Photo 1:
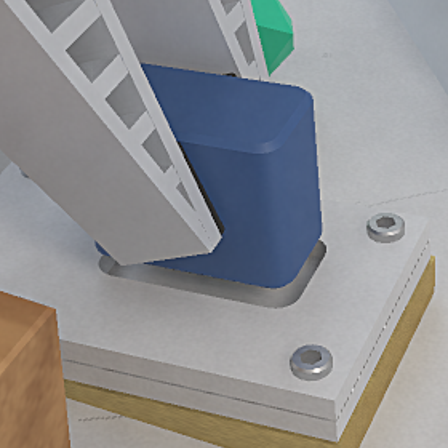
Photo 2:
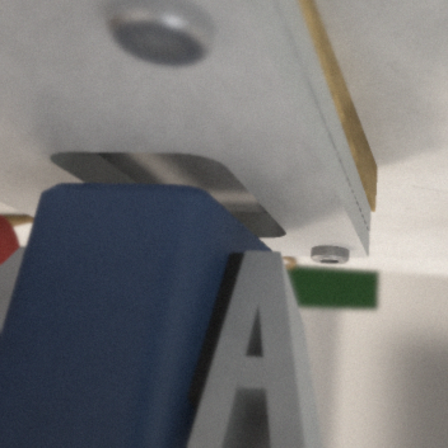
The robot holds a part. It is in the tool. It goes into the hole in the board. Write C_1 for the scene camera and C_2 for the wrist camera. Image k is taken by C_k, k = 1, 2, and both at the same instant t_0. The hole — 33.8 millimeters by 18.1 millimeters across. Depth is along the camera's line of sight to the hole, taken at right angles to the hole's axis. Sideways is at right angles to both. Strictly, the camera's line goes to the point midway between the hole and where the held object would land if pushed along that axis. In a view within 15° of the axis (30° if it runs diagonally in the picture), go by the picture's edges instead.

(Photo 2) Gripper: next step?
It's lined up and straight, so guide it straight in.
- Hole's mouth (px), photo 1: (212, 256)
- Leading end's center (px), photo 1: (209, 242)
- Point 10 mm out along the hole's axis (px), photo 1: (205, 204)
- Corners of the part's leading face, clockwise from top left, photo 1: (142, 197), (321, 230), (284, 291), (97, 254)
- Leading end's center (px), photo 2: (183, 225)
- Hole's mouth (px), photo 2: (188, 203)
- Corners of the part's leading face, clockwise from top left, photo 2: (44, 182), (199, 184), (277, 255), (172, 252)
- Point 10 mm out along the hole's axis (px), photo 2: (173, 286)
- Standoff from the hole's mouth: 3 mm
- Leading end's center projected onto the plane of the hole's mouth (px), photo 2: (187, 203)
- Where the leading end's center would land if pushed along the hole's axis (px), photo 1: (211, 256)
